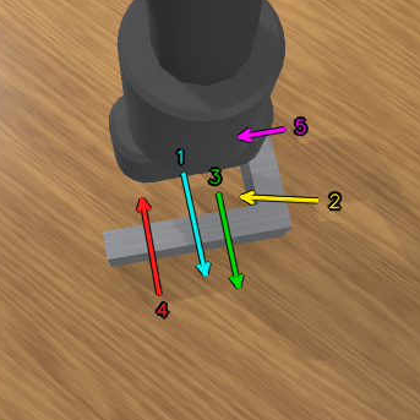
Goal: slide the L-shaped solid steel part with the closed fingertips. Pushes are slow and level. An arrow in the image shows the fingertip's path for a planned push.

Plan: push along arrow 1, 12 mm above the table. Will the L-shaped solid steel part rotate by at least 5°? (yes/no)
yes

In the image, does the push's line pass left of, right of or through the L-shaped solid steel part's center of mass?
Left of it

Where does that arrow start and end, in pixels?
From (183, 174) to (205, 274)
